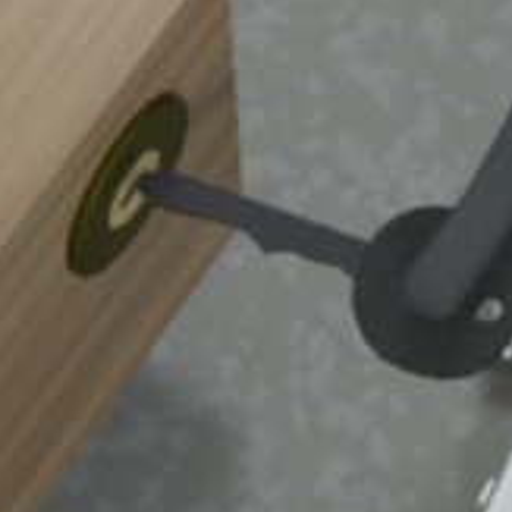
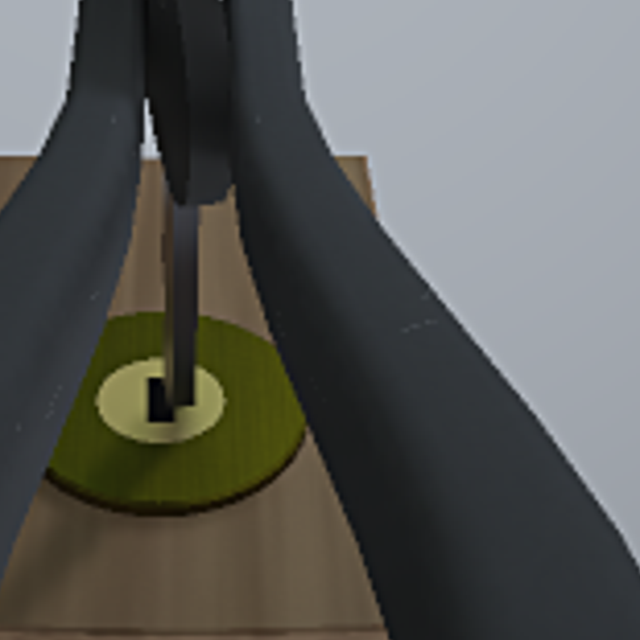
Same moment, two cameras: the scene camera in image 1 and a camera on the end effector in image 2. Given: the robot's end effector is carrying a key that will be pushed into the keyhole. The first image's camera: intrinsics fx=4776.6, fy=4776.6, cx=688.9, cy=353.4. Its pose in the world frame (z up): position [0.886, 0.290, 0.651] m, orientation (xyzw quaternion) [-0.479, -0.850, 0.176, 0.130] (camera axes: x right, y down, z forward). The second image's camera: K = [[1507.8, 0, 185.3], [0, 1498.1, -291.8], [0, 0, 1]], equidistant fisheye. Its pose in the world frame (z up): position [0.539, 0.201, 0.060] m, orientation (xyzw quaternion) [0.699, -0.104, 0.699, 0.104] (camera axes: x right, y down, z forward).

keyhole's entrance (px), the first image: [133, 188]

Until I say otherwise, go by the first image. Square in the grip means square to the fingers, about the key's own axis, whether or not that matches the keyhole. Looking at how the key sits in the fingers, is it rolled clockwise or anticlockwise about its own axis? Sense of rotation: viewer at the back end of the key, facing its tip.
anticlockwise

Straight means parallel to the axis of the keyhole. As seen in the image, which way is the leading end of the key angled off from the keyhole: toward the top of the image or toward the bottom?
bottom

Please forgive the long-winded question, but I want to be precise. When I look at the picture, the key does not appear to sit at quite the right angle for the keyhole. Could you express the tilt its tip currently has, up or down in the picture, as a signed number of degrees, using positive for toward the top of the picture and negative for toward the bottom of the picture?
-9.3°
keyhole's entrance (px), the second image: [160, 400]

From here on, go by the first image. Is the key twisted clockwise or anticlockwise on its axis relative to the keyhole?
anticlockwise
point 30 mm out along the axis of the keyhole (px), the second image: [157, 151]
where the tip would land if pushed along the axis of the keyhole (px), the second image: [177, 402]
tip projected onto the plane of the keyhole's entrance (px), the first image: [134, 181]

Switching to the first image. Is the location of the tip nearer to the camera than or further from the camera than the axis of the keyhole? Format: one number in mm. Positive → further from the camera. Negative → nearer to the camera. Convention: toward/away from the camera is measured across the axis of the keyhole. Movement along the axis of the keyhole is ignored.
-1.4

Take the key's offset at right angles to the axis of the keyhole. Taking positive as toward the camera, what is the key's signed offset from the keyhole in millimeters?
+1.4 mm

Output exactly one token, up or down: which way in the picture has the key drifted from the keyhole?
up

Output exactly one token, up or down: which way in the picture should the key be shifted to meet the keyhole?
down
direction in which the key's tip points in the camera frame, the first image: [-0.93, -0.34, 0.11]
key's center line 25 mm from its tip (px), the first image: [303, 243]
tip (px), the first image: [136, 182]

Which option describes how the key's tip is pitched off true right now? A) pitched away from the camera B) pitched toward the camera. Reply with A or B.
B

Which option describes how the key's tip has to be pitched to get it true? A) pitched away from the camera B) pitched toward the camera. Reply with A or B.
A
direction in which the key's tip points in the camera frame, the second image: [-0.01, 0.89, 0.45]
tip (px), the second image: [177, 400]
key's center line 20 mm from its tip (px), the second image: [178, 266]
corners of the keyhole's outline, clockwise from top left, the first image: [147, 165], [147, 174], [120, 211], [119, 203]
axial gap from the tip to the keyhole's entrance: 0.3 mm
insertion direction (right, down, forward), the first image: [-0.86, -0.48, 0.17]

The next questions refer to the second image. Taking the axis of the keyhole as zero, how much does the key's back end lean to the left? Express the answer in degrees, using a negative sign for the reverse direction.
-0.3
